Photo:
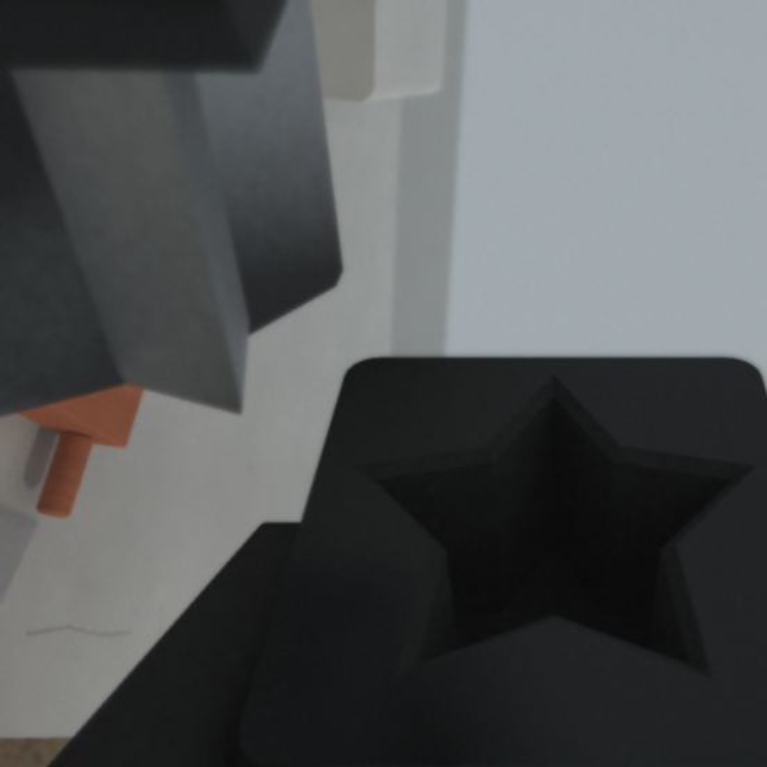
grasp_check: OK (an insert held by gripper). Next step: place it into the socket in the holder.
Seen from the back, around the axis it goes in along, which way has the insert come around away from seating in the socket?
Counterclockwise

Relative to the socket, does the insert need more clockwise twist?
Yes.

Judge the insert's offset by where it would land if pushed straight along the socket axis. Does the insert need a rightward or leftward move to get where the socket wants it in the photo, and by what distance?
Rightward, 24 mm

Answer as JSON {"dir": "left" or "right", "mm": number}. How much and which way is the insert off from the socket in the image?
{"dir": "left", "mm": 24}

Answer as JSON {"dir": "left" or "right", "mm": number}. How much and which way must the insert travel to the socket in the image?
{"dir": "right", "mm": 24}

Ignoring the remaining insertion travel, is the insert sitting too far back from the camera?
Yes.

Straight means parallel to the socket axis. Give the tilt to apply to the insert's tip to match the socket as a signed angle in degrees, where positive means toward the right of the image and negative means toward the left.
+3°
